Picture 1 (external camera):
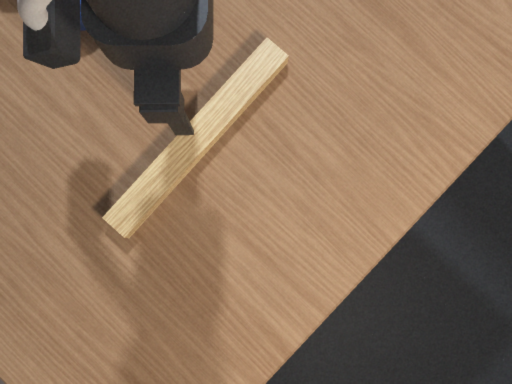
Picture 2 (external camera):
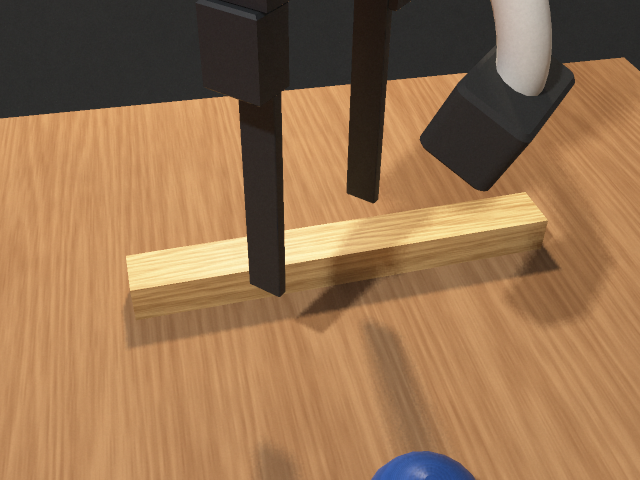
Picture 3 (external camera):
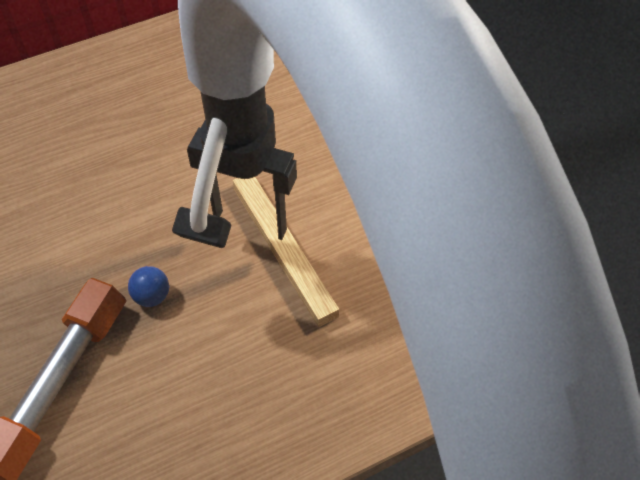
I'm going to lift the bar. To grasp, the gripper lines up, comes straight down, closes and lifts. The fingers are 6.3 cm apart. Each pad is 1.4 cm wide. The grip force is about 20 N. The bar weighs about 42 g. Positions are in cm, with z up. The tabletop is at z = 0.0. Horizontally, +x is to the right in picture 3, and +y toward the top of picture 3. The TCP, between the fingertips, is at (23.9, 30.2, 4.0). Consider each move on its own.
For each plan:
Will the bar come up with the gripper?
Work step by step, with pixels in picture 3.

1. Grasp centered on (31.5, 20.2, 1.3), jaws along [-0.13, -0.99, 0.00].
Open fingertips: (324, 361) and (332, 301)
Their height above the table: 1.3 cm
Way in: a finger hits the bar at (330, 296).
Answer: No

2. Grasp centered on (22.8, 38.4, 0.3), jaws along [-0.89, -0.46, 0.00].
Open fingertips: (219, 191) and (273, 170)
Their height above the table: 0.3 cm
Way in: clear.
The fingers overlap it by 1.3 cm from their tips.
Width at the pads: 2.1 cm
Once gripped, the pads press on it head-on.
Weight: about 42 g
Center of mass: (283, 245), 9.2 cm horizontally from the middle of where it's gripped
The pads can hold that.
Answer: Yes

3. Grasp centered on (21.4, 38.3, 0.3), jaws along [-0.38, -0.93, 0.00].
Open fingertips: (220, 204) and (245, 160)
Their height above the table: 0.3 cm
Way in: clear.
The fingers overlap it by 1.3 cm from their tips.
They only catch its edge, so the first finger pushes it aside.
Answer: No
